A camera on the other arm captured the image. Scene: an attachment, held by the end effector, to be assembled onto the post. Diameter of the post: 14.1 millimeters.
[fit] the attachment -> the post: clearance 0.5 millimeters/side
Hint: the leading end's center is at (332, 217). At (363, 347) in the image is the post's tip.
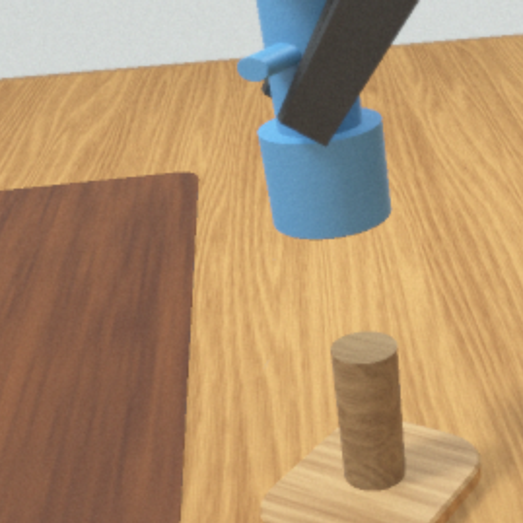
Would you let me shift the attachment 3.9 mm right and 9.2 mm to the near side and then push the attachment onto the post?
No. Tilt the attachment's top 2° right, pivoting on its leading end. Then make that move, and guide it straight on.
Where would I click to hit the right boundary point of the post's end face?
(397, 344)
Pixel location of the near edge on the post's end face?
(365, 363)
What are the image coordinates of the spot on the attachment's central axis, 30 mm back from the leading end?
(311, 61)
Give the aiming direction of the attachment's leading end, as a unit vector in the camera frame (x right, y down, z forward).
[0.09, 0.82, 0.57]
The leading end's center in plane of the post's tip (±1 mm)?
no
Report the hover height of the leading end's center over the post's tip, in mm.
25.3 mm
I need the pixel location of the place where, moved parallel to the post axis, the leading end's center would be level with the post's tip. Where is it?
(343, 328)
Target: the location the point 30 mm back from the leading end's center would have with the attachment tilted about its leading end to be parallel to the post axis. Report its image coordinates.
(317, 61)
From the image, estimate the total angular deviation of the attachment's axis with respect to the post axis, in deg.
2°
